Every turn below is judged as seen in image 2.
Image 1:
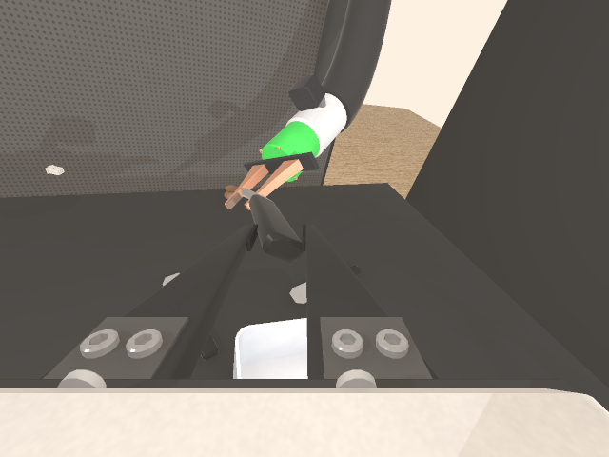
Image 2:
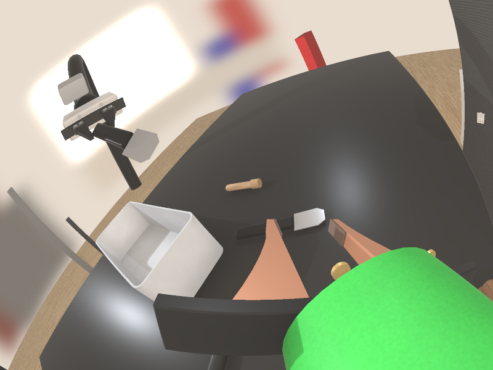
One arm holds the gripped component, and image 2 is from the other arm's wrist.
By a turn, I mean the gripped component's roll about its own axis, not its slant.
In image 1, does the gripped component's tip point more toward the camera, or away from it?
away
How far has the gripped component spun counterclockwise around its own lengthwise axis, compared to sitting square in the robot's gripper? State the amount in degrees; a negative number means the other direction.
28
